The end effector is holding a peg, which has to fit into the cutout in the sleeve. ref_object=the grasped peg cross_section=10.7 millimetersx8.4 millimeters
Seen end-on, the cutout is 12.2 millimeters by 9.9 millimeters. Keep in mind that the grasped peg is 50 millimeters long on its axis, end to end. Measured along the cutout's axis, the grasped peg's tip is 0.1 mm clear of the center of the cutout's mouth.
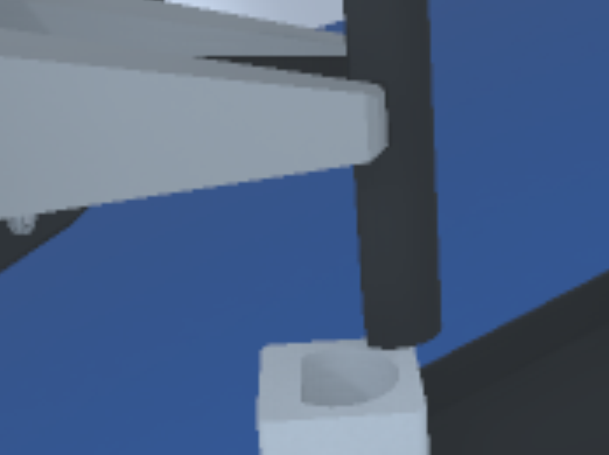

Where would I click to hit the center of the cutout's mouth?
(339, 376)

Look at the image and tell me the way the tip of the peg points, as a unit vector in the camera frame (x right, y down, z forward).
[0.07, 0.95, 0.30]

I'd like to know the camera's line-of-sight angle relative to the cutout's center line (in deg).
62

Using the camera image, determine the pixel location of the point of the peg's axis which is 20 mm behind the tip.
(383, 151)

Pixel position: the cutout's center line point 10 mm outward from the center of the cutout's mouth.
(332, 284)

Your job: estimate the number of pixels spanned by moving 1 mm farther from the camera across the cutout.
4.8

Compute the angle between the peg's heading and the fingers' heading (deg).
90

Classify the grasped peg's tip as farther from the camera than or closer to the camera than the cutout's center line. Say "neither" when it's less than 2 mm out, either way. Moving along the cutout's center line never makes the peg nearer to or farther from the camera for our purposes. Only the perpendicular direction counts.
farther

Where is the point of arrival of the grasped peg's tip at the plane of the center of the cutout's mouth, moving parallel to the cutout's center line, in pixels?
(392, 328)

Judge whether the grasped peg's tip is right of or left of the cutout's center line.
right

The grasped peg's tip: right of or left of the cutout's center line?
right
